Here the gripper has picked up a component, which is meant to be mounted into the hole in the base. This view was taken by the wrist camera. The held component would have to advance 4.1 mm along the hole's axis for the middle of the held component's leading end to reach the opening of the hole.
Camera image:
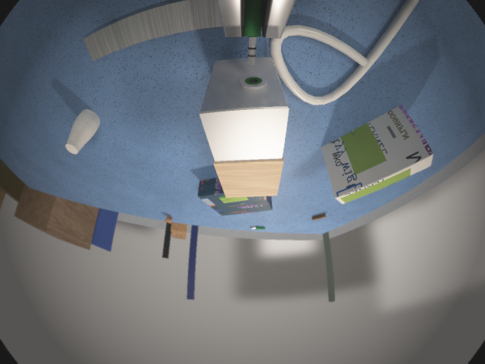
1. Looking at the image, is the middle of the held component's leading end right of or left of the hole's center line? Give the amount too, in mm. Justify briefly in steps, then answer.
Leading end at (251, 64), hole at (253, 80)
Gap along the axis ≈ 4.1 mm
Pushed straight in, it lands at (251, 72)
Its miss has a component of 1.1 px left
Scale that way ≈ 2.28 px/mm
Offset = 1.1 / 2.28 = 0.5 mm
Answer: Left, 0.5 mm
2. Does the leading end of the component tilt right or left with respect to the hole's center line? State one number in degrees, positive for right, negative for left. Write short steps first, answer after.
Leading end at (251, 64)
20 mm back along its center line: (252, 22)
If it were straight, that would be at (248, 23)
The difference has a component of 4.1 px right
At about 2.53 px/mm, that's 4.1 / 2.53 = 1.6 mm
Its rear end leans asin(1.6 / 20) = 5° that way, so its leading end points left
Answer: -5
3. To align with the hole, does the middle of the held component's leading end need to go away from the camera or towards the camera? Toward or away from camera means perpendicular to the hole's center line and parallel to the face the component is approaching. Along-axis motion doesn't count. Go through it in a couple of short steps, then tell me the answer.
Leading end at (251, 64), hole at (253, 80)
Gap along the axis ≈ 4.1 mm
Pushed straight in, it lands at (251, 72)
Its miss has a component of 8.3 px away from the camera
Scale that way ≈ 0.95 px/mm
Offset = 8.3 / 0.95 = 8.7 mm
Answer: Towards
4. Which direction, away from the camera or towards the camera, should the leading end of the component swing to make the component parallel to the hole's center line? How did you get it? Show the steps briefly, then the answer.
If it were straight, the component would be seen about 67° from end-on
It's seen about 72° from end-on
Its rear end leans 72 - 67 = 5° away from the camera, so its leading end points towards the camera
Answer: Away
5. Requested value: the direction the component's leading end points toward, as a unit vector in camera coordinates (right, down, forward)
[-0.01, 0.57, 0.82]
